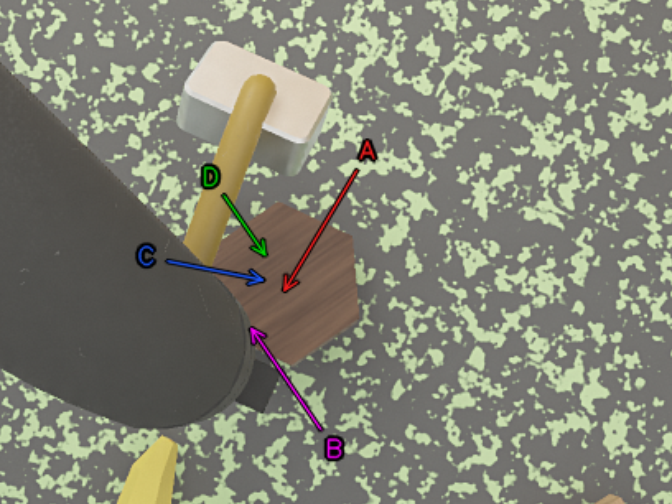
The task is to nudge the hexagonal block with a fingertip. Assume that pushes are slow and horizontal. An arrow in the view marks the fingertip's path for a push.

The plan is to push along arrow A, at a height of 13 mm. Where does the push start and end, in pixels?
From (356, 170) to (284, 290)

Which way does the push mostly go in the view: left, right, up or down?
down

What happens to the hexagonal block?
It slides along with almost no turn.
